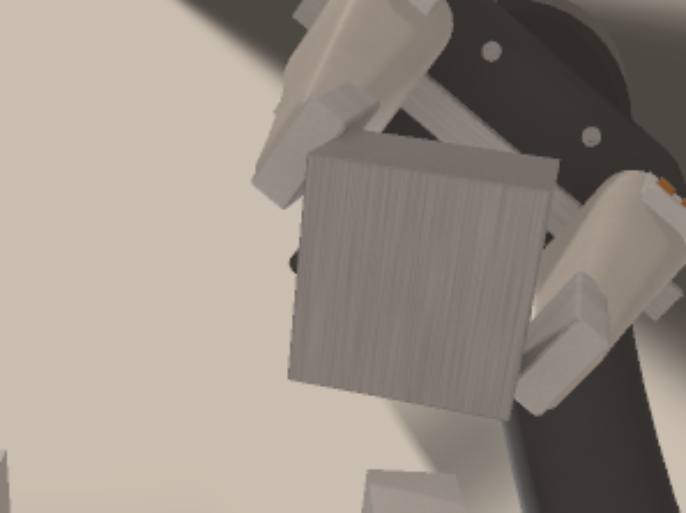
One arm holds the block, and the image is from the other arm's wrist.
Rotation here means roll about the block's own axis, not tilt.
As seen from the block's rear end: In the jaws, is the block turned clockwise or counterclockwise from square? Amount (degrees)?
31° clockwise
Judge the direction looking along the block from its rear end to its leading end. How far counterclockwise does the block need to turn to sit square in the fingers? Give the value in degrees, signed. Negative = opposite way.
31
